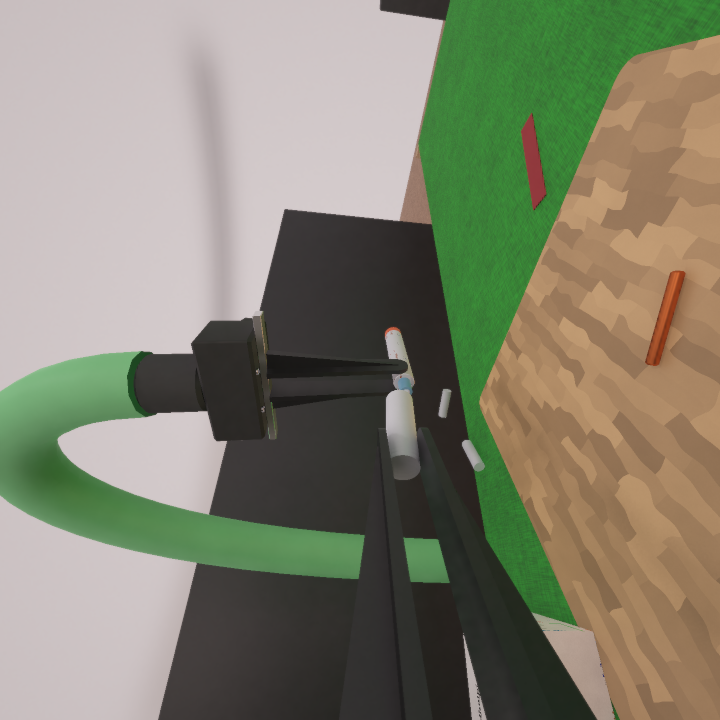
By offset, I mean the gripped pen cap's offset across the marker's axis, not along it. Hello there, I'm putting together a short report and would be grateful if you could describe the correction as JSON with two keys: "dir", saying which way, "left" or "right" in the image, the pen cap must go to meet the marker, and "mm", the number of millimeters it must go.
{"dir": "right", "mm": 6}
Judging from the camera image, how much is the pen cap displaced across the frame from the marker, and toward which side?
6 mm toward the left
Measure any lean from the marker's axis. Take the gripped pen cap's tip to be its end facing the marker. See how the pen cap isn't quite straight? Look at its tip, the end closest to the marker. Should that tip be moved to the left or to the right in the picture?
Left
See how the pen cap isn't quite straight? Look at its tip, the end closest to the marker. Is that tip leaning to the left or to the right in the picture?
Right
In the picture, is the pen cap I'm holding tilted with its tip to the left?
No
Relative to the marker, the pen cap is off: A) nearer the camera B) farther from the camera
A
